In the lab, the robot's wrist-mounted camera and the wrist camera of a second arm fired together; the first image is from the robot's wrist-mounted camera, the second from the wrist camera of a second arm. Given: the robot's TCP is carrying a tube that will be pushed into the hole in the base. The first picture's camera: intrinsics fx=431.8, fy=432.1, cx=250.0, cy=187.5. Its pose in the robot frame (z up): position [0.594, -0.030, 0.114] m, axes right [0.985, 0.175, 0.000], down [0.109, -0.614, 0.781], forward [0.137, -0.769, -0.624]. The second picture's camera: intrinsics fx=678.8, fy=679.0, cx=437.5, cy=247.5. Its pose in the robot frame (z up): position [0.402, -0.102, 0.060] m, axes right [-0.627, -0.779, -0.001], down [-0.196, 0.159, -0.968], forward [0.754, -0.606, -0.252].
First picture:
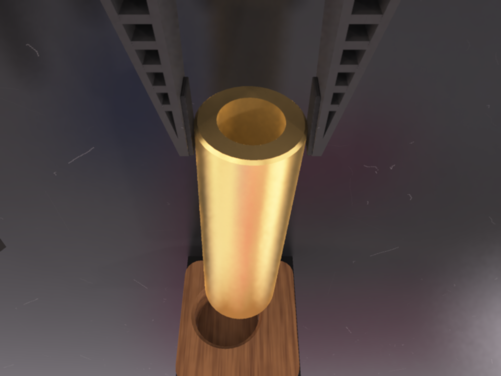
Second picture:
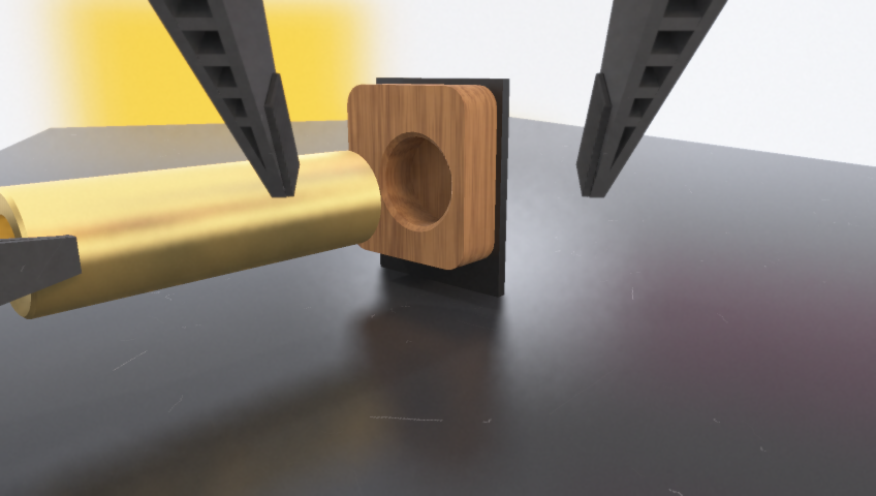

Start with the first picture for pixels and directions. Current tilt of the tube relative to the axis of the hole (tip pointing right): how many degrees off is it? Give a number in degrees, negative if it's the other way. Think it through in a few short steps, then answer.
Tip at (239, 285)
50 mm back along its center line: (243, 233)
If it were straight, that would be at (237, 233)
The difference has a component of 5.9 px right
At about 2.3 px/mm, that's 5.9 / 2.3 = 2.6 mm
Its back end leans asin(2.6 / 50) = 3° that way, so its tip points left
Answer: -3
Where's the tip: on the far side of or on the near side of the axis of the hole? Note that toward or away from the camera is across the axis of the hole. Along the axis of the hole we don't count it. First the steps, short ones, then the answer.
The first picture: tip at (239, 285), hole at (226, 312)
The second picture: tip at (350, 197), hole at (414, 182)
Let g be the gap along the axis, d the offset away from the first picture's camera, and s the offset to the right in the first picture
s ≈ 8.1 mm
In the first picture it looks 12.8 mm out along the axis: 0.39 g + 0.92 d - 0.04 s = 12.8
In the second picture it looks 25.4 mm out along the axis: 0.69 g + 0.1 d + 0.71 s = 25.4
Solving: g = 28.1 mm, d = 2.3 mm
Answer: far side
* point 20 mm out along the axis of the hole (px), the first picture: (225, 297)
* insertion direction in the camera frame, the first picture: [0.00, 0.62, 0.78]
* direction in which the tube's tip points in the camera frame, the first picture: [-0.05, 0.62, 0.78]
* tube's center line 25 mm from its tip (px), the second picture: (295, 206)
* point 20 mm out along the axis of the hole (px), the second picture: (378, 188)
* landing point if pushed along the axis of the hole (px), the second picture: (400, 188)
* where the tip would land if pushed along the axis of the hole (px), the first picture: (240, 307)
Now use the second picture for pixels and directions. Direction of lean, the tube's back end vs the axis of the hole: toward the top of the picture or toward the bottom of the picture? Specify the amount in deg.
1° up
